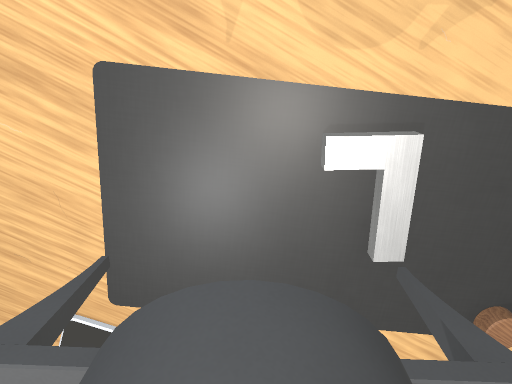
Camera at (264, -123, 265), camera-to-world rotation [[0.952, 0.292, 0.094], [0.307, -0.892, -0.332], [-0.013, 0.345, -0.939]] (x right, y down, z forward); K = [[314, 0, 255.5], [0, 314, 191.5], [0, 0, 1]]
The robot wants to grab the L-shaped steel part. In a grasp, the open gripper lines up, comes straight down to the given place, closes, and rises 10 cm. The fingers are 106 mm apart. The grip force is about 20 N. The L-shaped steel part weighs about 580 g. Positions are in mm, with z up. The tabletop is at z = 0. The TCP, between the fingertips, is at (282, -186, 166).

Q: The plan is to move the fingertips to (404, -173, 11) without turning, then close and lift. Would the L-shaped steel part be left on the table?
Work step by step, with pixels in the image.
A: Open fingertips: (334, 187) and (459, 191)
Their height above the table: 11 mm
Way in: clear.
The fingers overlap it by 5 mm from their tips.
Width at the pads: 27 mm
Once gripped, the pads press on it head-on.
Weight: about 580 g
Center of mass: (381, 185), 13 mm horizontally from the middle of where it's gripped
The pads can hold that.
Answer: No.
